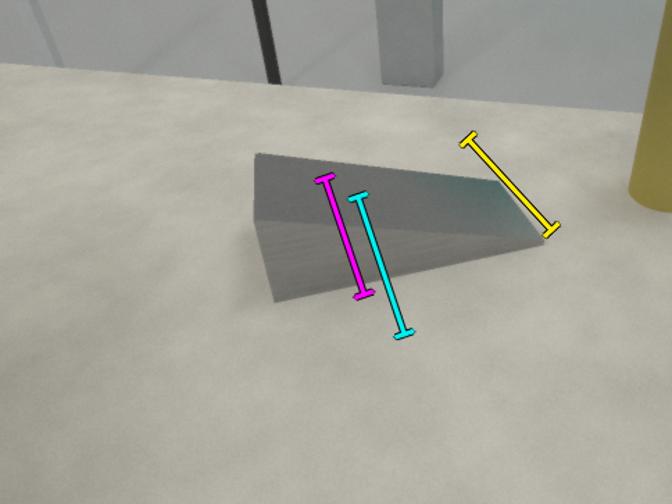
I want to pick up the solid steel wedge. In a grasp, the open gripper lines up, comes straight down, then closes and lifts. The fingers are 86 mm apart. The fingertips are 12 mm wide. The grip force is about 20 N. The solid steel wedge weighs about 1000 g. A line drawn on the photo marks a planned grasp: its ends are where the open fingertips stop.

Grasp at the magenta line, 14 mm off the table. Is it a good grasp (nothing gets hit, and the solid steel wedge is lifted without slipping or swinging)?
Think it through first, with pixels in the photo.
Open fingertips: [324, 178] and [364, 294]
Way in: clear.
The fingers overlap it by 19 mm from their tips.
Width at the pads: 52 mm
Once gripped, the pads press on it head-on.
Weight: about 1000 g
Center of mass: [364, 218], 11 mm horizontally from the middle of where it's gripped
The pads can hold that.
Answer: Yes.
